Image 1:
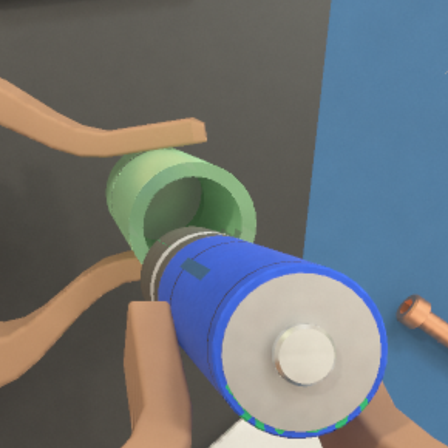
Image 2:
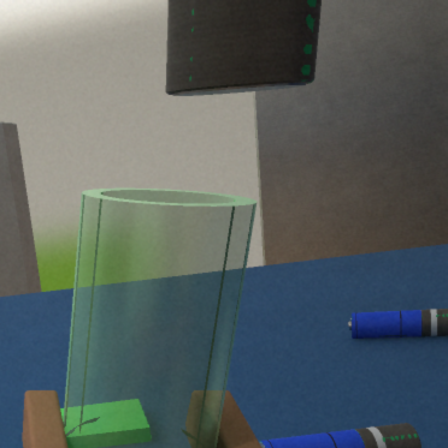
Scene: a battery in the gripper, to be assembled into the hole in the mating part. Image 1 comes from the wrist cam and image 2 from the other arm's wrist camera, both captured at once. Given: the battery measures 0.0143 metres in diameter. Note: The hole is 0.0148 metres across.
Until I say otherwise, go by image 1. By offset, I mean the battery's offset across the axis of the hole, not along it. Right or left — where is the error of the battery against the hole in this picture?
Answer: Left

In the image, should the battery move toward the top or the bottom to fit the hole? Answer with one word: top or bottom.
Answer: top

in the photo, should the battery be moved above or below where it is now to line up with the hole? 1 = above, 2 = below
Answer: 1

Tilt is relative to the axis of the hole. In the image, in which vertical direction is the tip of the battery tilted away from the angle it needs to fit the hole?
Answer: Down

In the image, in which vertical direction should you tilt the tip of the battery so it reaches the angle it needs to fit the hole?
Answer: Up
